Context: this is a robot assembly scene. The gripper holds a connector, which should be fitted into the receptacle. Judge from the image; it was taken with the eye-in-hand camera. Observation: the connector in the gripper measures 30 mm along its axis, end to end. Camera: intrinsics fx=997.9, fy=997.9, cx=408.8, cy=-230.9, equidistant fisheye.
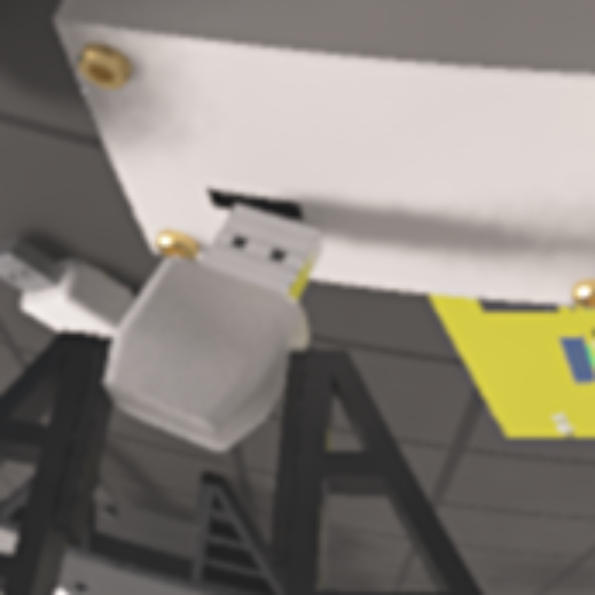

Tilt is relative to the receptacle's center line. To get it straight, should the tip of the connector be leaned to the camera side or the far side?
Lean it 3° to the camera side.

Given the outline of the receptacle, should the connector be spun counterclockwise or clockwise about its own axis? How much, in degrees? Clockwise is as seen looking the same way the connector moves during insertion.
0°

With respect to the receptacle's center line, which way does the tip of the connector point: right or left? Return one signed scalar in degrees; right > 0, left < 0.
13

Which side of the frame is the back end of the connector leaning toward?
Left

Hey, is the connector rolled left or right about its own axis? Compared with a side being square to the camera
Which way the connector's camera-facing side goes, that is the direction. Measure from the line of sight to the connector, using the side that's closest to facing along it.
Left

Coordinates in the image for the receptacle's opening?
[255, 205]

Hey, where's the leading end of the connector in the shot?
[280, 226]

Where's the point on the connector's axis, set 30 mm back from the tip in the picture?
[166, 413]

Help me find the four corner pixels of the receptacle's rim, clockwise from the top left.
[205, 187], [299, 201], [304, 221], [212, 207]

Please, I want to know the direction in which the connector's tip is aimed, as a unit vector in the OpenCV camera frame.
[0.34, -0.42, 0.84]

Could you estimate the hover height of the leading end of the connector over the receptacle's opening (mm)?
2.4 mm

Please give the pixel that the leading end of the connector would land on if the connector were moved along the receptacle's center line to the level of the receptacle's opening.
[284, 211]

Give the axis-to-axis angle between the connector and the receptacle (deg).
13°
